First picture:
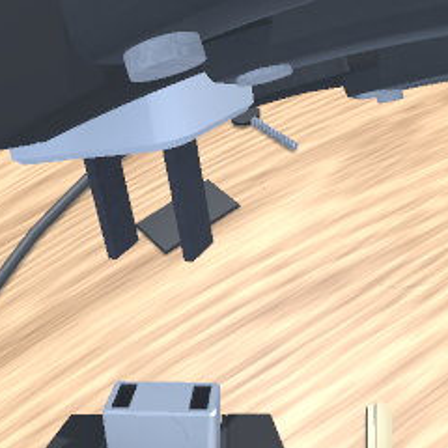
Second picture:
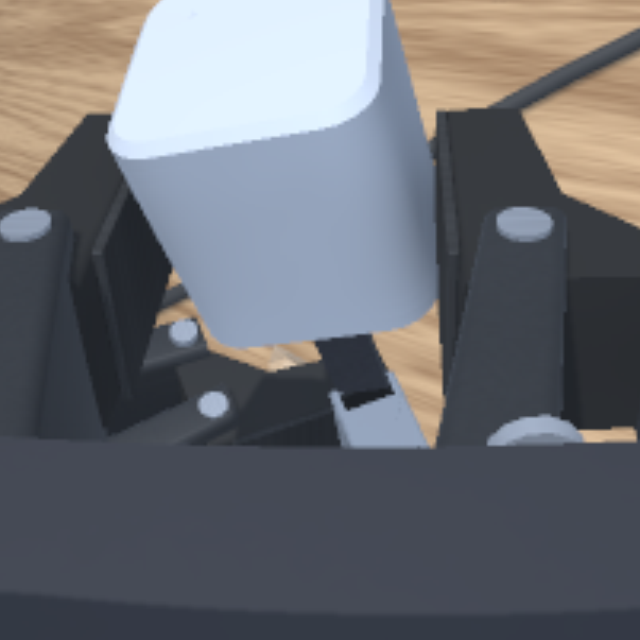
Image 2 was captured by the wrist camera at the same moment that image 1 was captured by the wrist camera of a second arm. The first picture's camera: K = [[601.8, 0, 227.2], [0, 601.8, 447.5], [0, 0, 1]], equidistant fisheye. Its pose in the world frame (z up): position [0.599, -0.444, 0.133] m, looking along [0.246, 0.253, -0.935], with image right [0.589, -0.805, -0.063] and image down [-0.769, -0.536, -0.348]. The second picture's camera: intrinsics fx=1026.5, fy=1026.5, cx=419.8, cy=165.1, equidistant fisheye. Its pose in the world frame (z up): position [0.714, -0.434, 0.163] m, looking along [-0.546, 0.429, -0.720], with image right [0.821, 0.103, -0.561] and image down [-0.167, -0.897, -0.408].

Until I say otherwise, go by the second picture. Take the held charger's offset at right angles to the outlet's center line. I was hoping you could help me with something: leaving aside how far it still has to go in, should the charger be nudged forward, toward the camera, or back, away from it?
back

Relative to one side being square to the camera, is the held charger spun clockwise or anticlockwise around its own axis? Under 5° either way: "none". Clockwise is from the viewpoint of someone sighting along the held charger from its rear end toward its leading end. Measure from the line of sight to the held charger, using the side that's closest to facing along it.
Clockwise

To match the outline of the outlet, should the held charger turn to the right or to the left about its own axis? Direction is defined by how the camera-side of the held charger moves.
Right

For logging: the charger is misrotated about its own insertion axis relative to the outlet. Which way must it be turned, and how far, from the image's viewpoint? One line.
counterclockwise 21 degrees

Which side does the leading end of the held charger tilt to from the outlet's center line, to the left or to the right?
Right

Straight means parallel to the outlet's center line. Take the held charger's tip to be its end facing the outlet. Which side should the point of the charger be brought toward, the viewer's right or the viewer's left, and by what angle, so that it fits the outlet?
The viewer's left, 8°

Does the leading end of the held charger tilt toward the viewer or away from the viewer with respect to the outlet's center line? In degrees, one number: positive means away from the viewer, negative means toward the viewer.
-5
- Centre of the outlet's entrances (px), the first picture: (162, 396)
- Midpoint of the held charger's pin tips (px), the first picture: (160, 252)
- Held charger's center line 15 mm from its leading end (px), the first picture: (139, 153)
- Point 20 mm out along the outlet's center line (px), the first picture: (154, 281)
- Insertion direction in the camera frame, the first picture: [0.01, 0.81, 0.58]
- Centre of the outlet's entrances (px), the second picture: (382, 428)
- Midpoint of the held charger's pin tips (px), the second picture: (365, 346)
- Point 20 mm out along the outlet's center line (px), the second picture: (371, 356)
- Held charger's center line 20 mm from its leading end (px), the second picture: (323, 240)
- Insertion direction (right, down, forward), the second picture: [0.04, 0.68, 0.73]
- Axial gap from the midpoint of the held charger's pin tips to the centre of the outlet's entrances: 24.9 mm
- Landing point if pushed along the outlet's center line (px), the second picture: (380, 438)
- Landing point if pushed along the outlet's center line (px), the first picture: (169, 399)
